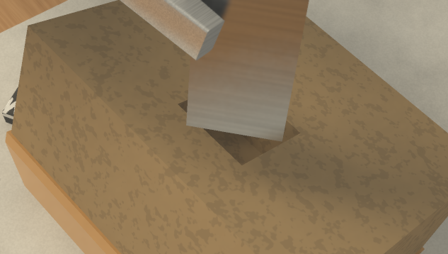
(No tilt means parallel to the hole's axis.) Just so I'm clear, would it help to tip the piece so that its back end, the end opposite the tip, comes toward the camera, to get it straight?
No

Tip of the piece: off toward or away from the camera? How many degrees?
Away, 4°

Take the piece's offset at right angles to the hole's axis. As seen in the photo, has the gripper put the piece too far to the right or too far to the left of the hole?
It has put it too far to the left.

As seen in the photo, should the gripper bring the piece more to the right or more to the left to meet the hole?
It should bring it more to the right.

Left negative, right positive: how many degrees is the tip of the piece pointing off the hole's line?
13°

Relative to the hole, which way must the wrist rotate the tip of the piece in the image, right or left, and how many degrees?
Left, 13 degrees

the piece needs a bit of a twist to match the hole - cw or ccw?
cw

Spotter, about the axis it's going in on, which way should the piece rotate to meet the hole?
Clockwise

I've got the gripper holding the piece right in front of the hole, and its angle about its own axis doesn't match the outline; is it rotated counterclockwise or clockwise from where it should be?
It's rotated 36° counterclockwise from where it should be.

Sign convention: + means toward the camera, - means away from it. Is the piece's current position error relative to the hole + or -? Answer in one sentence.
The error is +.

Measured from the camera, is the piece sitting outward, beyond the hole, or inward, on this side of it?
Inward

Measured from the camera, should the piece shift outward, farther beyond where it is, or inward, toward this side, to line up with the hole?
Outward
